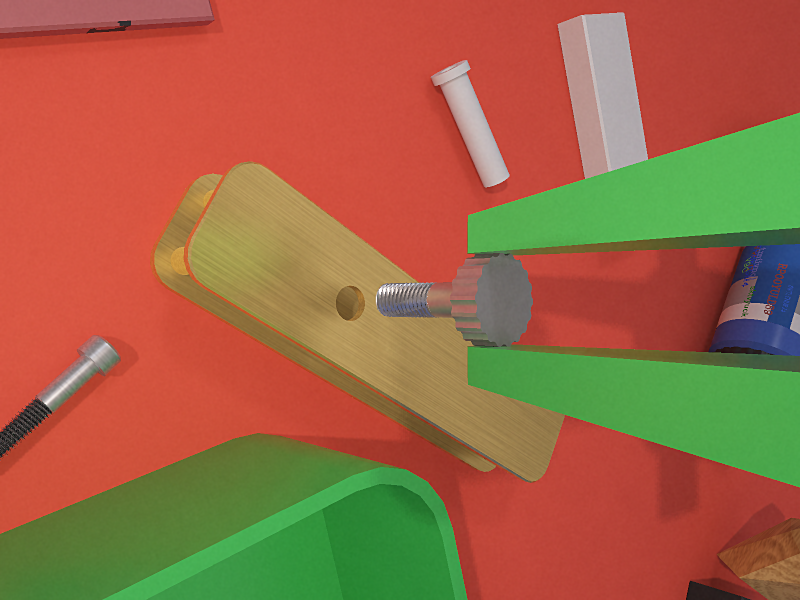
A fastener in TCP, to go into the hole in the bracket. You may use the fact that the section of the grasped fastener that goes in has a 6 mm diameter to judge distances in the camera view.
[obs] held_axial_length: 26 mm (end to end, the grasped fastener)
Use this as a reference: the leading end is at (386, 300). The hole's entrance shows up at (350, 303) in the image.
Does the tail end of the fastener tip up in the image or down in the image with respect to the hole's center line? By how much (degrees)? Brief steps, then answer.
Leading end at (386, 300)
20 mm back along its center line: (474, 300)
If it were straight, that would be at (465, 298)
The difference has a component of 1.3 px down in the image
At about 6.39 px/mm, that's 1.3 / 6.39 = 0.2 mm
Its tail end leans asin(0.2 / 20) = 1° that way, so its leading end points up in the image
Final answer: 1° down
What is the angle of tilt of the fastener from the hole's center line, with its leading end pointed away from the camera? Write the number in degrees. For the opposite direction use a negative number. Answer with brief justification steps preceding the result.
Leading end at (386, 300)
20 mm back along its center line: (474, 300)
If it were straight, that would be at (465, 298)
The difference has a component of 9.5 px away from the camera
At about 4.61 px/mm, that's 9.5 / 4.61 = 2.1 mm
Its tail end leans asin(2.1 / 20) = 6° that way, so its leading end points towards the camera
Final answer: -6
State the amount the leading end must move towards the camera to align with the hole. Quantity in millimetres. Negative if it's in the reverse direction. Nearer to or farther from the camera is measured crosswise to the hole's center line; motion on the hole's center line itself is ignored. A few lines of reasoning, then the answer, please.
Leading end at (386, 300), hole at (350, 303)
Gap along the axis ≈ 8.3 mm
Pushed straight in, it lands at (359, 300)
Its miss has a component of 8.9 px away from the camera
Scale that way ≈ 4.43 px/mm
Offset = 8.9 / 4.43 = 2.0 mm
Final answer: 2.0
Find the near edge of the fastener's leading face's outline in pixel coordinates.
(374, 300)
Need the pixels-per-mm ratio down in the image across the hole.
5.4
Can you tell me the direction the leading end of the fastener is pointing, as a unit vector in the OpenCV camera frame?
[-0.70, 0.00, 0.71]
